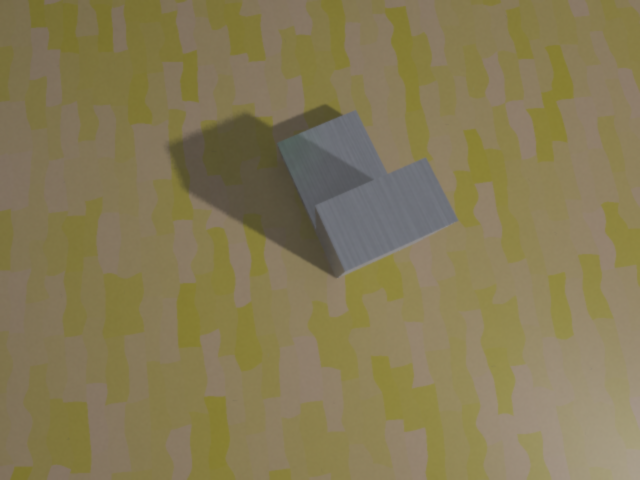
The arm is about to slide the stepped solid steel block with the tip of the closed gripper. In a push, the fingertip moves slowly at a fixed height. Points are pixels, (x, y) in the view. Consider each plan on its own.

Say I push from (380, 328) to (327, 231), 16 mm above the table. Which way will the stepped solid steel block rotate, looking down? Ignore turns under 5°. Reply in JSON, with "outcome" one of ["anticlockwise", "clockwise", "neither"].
{"outcome": "clockwise"}

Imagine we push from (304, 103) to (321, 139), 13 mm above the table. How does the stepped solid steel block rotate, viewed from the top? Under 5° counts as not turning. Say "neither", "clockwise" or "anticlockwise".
neither

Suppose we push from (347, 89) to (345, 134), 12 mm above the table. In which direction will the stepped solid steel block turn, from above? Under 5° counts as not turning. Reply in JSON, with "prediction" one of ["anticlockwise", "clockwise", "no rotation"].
{"prediction": "no rotation"}

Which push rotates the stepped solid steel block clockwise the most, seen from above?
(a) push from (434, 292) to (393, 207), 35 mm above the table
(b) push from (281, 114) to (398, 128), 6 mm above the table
(b)
